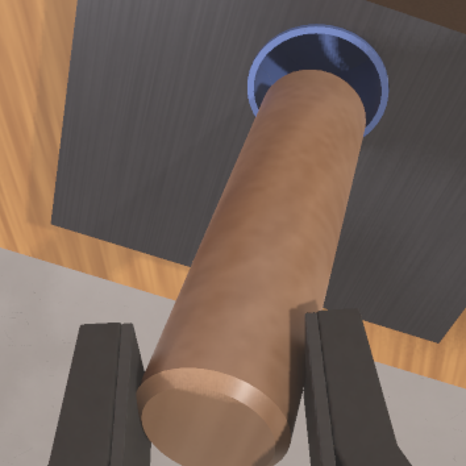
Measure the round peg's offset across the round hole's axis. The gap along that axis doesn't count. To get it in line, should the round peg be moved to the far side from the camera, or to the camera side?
To the camera side, 4.5 mm.
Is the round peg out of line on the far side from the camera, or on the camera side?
On the far side from the camera, 4.5 mm.
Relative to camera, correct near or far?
Near
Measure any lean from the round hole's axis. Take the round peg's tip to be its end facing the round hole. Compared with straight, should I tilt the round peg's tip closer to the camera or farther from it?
Closer to the camera.
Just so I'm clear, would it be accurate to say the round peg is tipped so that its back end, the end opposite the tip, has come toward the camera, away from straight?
Yes
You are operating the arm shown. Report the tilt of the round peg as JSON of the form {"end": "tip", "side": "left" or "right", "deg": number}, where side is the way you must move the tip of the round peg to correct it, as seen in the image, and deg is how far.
{"end": "tip", "side": "left", "deg": 5}
